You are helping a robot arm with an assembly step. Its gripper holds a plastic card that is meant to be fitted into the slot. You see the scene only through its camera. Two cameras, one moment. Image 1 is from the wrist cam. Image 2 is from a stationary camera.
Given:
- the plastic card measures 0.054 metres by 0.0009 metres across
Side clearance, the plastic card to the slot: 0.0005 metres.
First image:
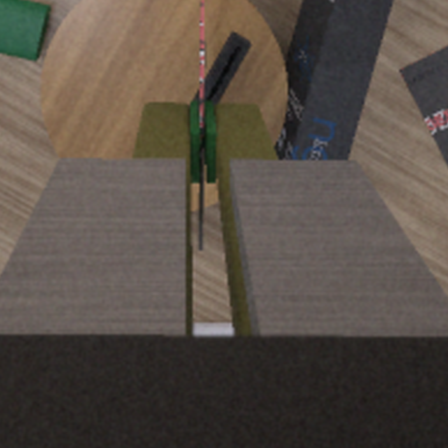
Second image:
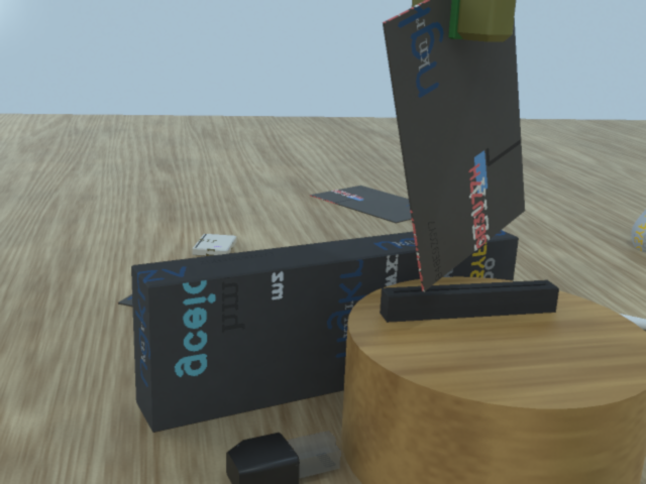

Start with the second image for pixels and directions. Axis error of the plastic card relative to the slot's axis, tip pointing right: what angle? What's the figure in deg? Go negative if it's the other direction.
10

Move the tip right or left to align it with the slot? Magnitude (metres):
Left, 0.0002 m

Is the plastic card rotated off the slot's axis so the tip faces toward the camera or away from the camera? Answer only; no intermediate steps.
Away

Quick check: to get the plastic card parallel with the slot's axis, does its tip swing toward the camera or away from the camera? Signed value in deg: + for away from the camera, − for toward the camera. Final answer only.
-17

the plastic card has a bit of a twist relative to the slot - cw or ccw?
ccw
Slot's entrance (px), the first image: [203, 109]
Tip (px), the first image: [203, 121]
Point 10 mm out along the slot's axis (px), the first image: [203, 118]
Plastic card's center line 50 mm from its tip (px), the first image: [202, 120]
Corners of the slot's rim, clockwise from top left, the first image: [236, 47], [240, 49], [170, 171], [166, 169]
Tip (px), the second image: [476, 249]
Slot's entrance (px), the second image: [471, 287]
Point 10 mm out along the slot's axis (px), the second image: [474, 259]
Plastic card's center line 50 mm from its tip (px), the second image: [462, 110]
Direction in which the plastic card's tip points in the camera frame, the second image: [0.19, 0.83, 0.53]
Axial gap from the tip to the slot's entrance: 0.0137 m
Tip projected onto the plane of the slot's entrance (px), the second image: [472, 287]
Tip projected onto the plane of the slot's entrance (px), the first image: [202, 109]
